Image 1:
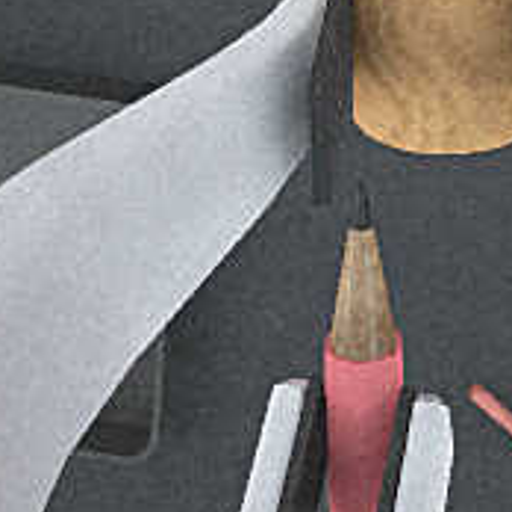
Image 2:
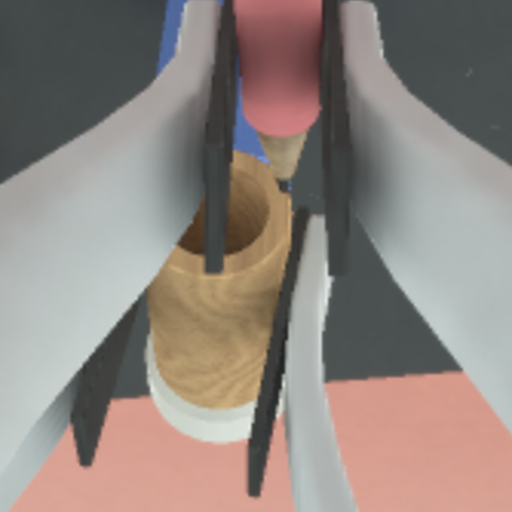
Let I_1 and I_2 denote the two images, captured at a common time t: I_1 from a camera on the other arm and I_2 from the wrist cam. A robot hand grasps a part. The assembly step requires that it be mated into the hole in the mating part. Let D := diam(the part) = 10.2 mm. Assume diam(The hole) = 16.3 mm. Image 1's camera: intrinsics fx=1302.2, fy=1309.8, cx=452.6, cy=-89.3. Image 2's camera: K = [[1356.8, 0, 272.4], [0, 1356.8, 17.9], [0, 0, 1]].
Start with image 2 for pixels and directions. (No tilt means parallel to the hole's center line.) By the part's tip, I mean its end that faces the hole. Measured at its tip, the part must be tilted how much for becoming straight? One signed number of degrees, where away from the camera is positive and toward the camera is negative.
-2.7°
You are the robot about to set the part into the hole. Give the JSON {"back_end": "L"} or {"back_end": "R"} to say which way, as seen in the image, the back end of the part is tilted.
{"back_end": "L"}
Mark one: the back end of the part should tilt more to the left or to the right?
right
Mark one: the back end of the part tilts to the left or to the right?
left
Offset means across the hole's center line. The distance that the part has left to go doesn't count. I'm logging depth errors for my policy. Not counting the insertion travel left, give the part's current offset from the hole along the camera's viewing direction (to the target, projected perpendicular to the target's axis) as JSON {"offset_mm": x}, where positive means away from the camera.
{"offset_mm": -3.1}
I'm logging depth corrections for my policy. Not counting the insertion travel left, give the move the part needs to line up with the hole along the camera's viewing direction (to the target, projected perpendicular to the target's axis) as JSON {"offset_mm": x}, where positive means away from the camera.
{"offset_mm": 3.1}
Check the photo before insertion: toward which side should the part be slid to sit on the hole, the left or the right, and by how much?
The left, 10.1 mm
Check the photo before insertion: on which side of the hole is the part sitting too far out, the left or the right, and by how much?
The right, 10.1 mm
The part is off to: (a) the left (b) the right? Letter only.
b
